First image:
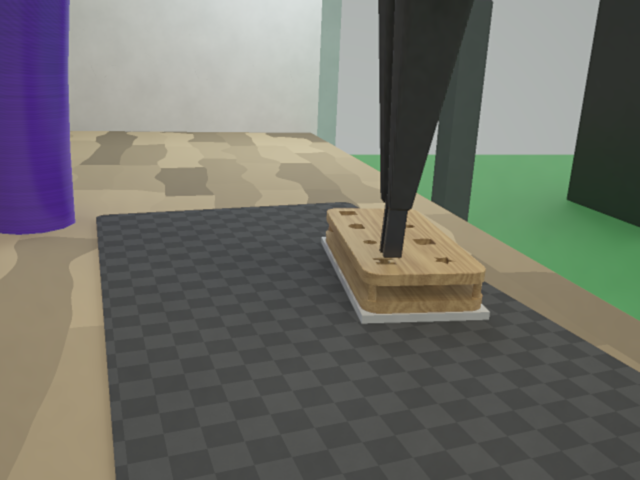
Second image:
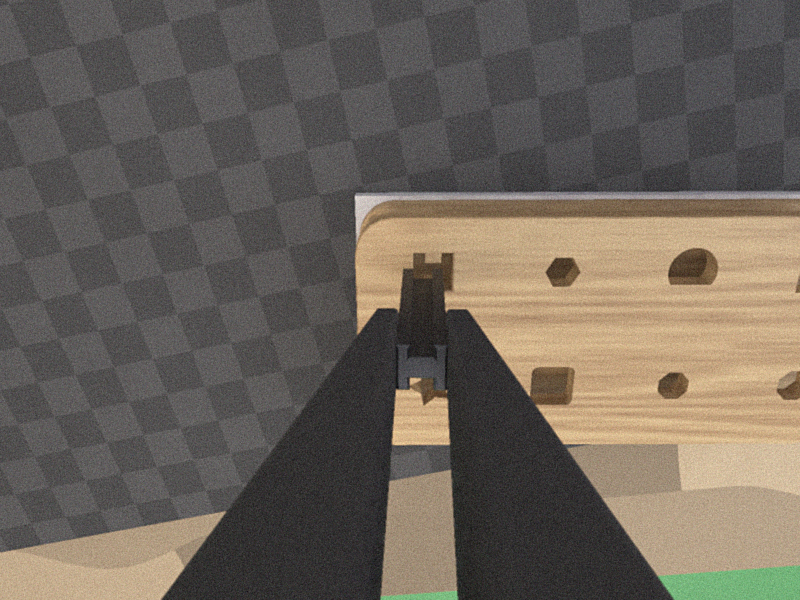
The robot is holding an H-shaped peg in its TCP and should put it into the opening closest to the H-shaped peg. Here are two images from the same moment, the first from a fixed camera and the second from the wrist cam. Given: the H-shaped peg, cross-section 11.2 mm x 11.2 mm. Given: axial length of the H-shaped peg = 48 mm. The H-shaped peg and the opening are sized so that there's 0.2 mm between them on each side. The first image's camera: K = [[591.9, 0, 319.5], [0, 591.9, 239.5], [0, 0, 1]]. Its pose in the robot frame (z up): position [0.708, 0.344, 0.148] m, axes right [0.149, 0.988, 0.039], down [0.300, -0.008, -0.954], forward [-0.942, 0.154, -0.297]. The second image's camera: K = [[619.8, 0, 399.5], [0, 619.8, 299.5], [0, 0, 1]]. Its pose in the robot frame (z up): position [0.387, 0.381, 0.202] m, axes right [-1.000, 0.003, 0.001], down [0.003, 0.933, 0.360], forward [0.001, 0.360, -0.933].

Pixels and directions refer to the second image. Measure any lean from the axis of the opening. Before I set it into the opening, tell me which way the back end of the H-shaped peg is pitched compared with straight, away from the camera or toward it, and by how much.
Away from the camera by 2°
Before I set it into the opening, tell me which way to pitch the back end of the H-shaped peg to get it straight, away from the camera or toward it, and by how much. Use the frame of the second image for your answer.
Toward the camera by 2°
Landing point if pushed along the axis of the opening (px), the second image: (422, 280)
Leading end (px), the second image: (422, 286)
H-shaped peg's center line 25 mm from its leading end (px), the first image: (395, 215)
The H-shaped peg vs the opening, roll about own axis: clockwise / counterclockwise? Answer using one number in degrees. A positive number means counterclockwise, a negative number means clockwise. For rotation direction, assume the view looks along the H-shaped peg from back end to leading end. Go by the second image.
0
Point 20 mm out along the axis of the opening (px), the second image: (436, 296)
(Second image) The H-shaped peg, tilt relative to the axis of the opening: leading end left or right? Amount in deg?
Right, 3°
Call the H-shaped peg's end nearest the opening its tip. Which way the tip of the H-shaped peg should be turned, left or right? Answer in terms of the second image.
It should be turned to the left.
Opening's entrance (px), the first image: (384, 261)
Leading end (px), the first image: (390, 255)
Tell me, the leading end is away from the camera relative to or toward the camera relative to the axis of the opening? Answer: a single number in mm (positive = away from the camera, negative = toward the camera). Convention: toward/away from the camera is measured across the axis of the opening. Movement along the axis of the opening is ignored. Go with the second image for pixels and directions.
1.9
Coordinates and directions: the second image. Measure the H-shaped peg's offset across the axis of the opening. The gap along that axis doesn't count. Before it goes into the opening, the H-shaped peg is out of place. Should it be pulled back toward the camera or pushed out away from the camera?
Pulled back
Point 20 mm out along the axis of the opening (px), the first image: (386, 229)
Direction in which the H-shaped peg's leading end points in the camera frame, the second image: [0.04, -0.40, 0.92]
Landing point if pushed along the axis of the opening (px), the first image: (389, 262)
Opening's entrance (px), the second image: (432, 272)
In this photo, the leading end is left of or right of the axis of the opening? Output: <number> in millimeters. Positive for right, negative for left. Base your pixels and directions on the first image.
3.2
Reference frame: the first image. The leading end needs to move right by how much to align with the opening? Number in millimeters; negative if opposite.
-3.2
